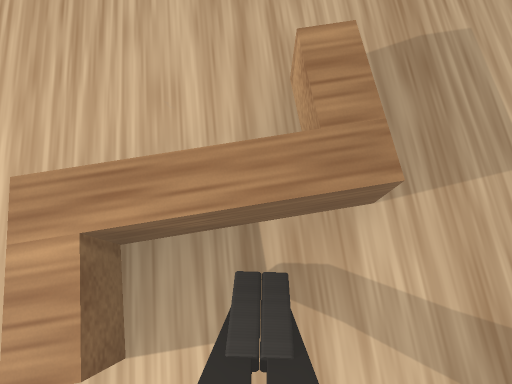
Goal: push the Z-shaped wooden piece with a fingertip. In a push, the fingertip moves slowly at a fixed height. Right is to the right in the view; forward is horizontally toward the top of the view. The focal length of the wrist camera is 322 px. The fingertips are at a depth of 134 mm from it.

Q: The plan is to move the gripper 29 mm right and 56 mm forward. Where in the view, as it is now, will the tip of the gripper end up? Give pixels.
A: (323, 155)

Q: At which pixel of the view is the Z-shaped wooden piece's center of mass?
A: (212, 191)

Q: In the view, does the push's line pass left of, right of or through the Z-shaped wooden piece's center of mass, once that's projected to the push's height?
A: Right of it

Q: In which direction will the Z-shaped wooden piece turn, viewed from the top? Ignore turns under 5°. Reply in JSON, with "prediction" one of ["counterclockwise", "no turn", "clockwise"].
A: {"prediction": "counterclockwise"}
